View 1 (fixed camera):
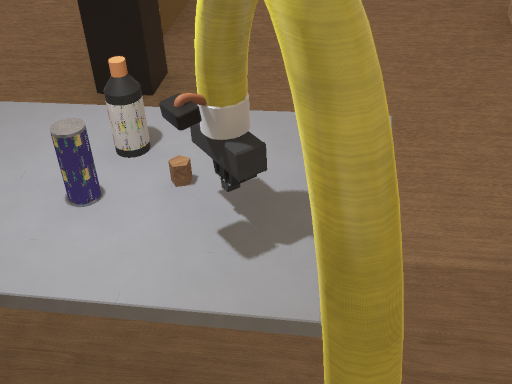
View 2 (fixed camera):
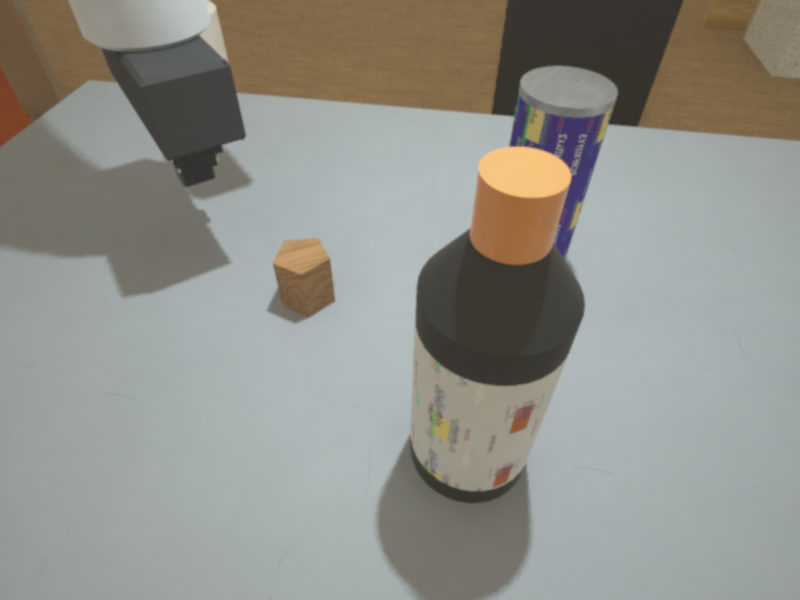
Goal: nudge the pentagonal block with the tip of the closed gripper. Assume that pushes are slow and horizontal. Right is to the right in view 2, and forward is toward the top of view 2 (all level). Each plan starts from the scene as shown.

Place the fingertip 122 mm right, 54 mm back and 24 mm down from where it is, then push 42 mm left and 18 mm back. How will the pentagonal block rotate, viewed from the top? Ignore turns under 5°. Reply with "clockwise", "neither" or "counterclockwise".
counterclockwise

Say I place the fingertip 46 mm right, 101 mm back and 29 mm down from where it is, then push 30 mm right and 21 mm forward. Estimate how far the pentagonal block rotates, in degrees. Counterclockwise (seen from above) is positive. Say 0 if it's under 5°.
-18
